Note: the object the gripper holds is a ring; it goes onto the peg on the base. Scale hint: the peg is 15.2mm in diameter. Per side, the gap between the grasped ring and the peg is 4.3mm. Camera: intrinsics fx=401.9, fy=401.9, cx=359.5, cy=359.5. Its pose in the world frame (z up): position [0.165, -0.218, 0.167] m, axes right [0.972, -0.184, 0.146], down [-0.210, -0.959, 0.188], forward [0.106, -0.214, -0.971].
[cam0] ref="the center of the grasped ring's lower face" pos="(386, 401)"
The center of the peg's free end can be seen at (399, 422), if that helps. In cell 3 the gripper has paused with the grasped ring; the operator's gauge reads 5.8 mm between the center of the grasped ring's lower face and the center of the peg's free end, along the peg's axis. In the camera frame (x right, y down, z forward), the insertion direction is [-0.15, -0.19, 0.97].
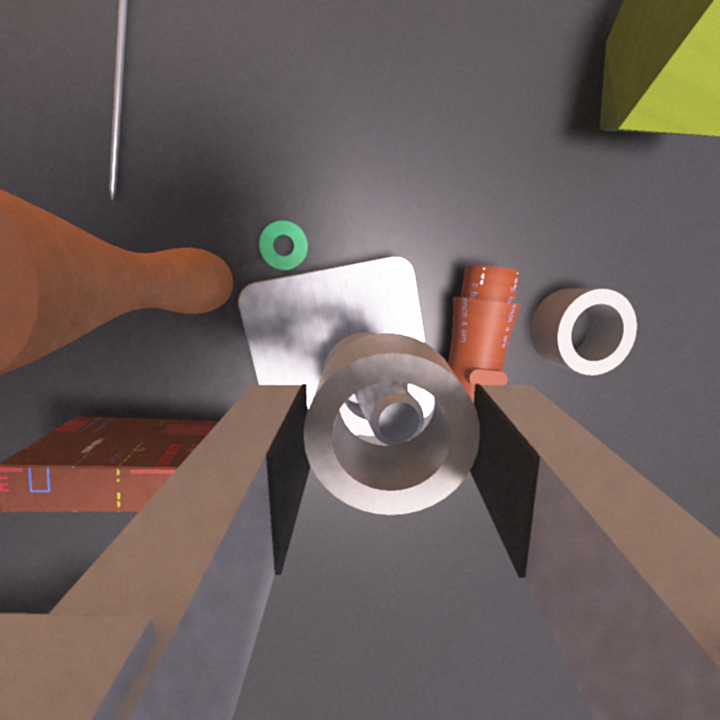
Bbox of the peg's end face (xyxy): [378, 402, 419, 441]
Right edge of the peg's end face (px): (419, 421)
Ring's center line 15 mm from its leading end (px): (389, 427)
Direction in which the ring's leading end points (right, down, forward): [0.02, -0.26, 0.97]
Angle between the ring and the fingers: 0.0 degrees
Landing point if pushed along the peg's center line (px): (382, 395)
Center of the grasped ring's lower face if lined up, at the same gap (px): (404, 430)
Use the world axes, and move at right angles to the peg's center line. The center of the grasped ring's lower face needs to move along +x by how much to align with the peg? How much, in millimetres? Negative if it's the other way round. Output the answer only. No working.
3.2
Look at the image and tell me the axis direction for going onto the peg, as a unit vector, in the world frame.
[0.00, 0.00, -1.00]
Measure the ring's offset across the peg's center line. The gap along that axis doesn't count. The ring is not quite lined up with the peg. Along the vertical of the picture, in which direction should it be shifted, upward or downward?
Downward
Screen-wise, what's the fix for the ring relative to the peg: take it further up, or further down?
Take it further down on the screen.
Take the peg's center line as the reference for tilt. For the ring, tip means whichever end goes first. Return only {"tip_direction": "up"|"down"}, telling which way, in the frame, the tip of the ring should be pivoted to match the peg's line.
{"tip_direction": "down"}
